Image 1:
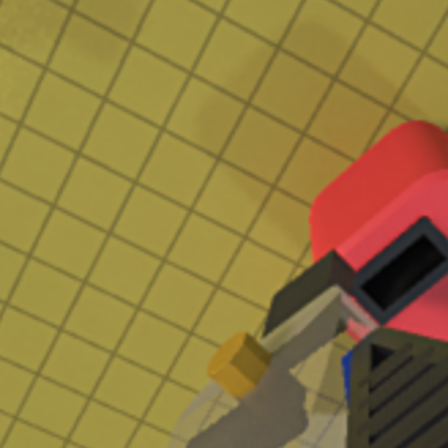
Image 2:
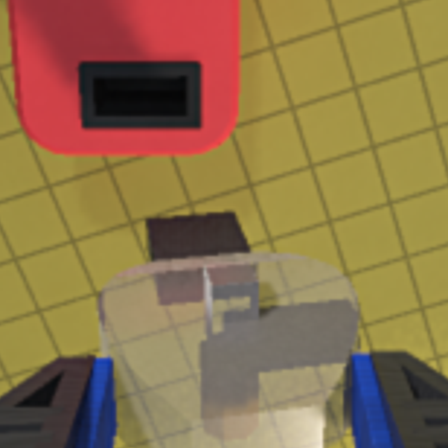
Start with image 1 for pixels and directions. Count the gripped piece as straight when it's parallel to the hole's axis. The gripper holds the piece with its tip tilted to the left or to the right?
The tip is tilted to the right.
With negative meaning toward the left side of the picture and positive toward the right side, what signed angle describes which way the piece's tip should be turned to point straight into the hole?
-9°
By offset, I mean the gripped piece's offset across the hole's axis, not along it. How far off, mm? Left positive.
19 mm
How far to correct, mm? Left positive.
-19 mm
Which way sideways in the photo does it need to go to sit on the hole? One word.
right
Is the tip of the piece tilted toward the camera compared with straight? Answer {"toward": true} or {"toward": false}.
{"toward": true}
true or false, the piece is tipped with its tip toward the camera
true
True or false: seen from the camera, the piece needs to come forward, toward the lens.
False
